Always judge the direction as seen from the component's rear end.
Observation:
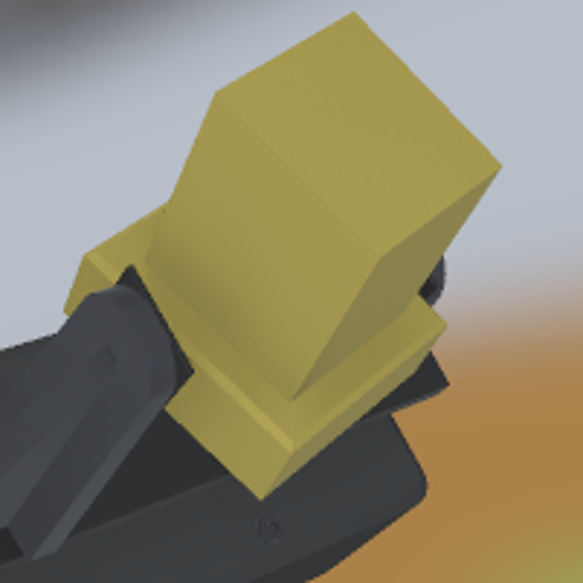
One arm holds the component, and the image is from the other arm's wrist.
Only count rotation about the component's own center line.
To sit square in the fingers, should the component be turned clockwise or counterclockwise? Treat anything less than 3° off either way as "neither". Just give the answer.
counterclockwise
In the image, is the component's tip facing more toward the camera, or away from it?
toward
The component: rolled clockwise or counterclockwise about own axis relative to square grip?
clockwise
